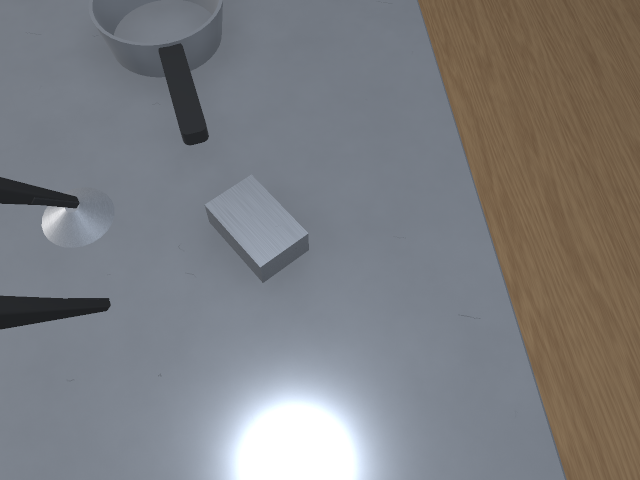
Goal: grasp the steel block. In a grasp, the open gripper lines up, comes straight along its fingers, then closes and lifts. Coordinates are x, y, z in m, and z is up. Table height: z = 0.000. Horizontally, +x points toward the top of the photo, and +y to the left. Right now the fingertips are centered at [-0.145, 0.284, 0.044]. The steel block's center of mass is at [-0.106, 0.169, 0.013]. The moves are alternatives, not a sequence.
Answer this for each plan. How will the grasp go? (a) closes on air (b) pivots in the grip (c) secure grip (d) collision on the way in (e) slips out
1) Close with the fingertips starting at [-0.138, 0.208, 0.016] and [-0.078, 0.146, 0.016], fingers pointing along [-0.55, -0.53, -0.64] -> c
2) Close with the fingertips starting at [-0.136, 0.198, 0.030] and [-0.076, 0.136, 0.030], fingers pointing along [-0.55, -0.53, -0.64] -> a
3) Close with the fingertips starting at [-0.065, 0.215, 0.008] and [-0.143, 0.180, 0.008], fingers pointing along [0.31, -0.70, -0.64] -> e
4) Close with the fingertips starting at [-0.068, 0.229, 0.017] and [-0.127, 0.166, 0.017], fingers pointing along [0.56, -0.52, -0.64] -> d
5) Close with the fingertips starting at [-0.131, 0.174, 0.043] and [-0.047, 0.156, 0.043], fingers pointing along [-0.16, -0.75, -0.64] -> a
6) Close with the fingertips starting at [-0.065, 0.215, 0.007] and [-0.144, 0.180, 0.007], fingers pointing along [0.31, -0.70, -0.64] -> e
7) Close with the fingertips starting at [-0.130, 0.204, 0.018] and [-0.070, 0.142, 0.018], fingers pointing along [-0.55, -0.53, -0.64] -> c
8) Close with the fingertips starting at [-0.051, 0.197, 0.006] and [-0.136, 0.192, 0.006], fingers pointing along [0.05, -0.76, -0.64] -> e
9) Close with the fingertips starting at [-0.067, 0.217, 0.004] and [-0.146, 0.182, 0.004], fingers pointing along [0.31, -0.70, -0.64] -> e
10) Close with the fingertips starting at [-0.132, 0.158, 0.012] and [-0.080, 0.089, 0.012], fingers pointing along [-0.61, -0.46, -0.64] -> d
